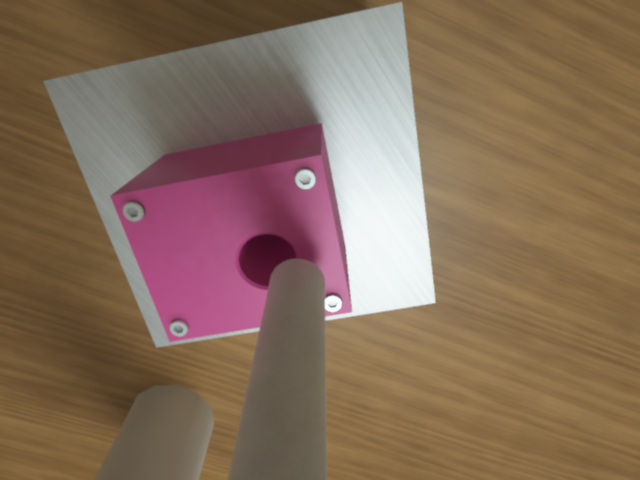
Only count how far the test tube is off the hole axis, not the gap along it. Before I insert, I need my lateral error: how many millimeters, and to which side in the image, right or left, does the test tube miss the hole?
9.8 mm, right

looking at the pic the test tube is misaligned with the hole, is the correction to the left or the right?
to the left
